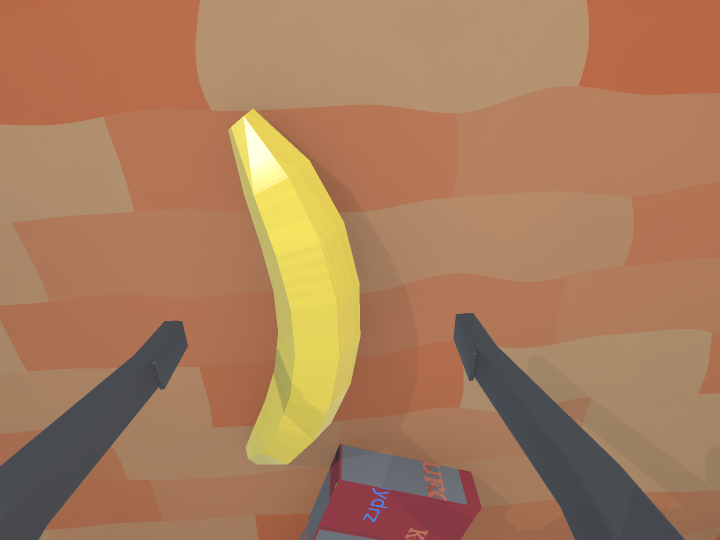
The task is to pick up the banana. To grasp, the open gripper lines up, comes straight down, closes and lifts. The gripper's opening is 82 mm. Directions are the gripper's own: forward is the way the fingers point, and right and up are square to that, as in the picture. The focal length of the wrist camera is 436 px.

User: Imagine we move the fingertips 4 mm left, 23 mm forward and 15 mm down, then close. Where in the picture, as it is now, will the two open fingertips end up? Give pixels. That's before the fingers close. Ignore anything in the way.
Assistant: [204, 331] and [427, 325]

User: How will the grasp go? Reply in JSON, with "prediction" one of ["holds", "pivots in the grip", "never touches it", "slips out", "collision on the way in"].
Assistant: {"prediction": "holds"}
